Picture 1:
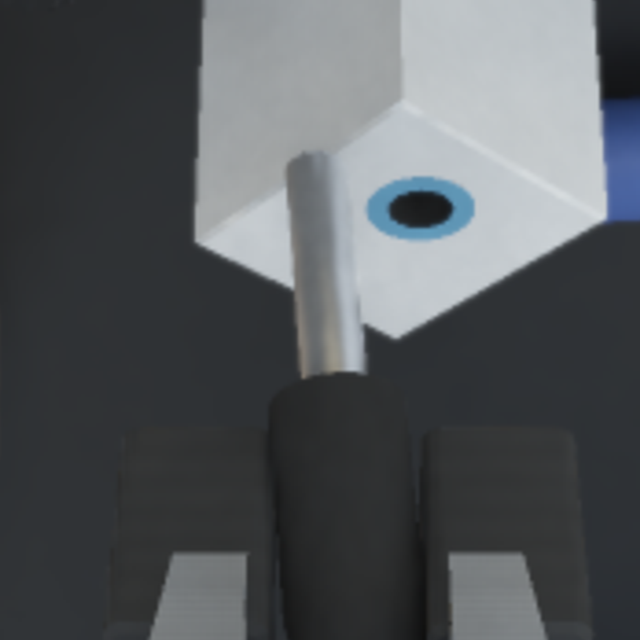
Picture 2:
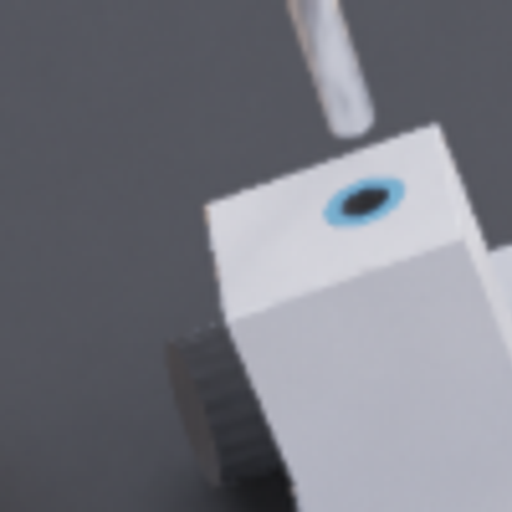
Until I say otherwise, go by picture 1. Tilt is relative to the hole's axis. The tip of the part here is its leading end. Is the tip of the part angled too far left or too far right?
Too far left

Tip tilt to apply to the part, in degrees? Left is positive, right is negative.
-5°

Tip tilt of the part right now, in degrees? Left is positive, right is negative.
+5°

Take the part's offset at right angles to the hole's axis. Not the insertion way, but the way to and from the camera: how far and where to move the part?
7 mm farther from the camera

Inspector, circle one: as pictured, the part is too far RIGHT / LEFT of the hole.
Left
